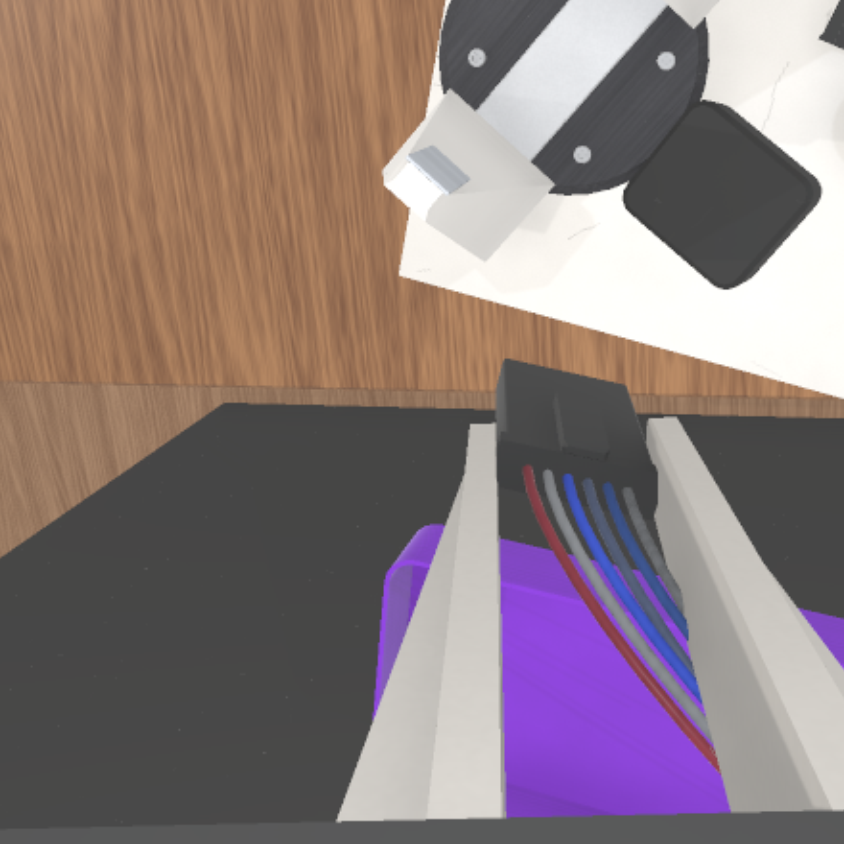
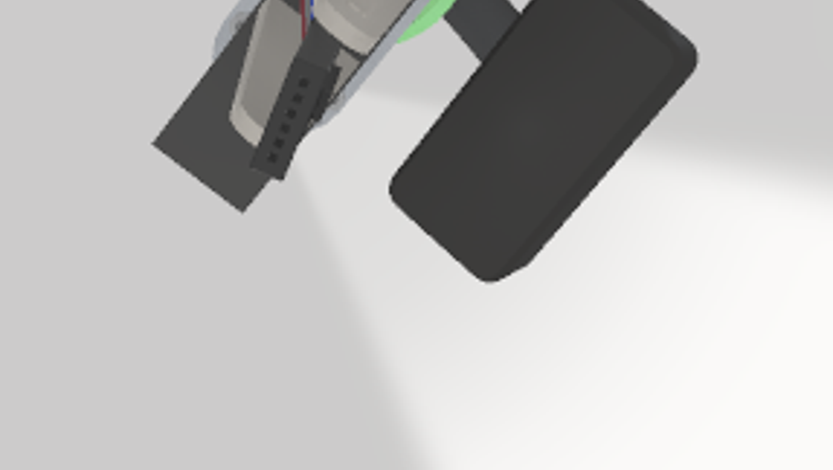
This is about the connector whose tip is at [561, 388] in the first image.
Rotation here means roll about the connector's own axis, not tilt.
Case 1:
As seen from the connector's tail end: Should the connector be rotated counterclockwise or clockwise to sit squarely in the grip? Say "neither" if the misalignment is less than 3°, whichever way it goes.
Counterclockwise
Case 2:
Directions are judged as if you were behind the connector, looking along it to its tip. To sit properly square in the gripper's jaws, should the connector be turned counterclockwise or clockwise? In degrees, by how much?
Counterclockwise, 15°
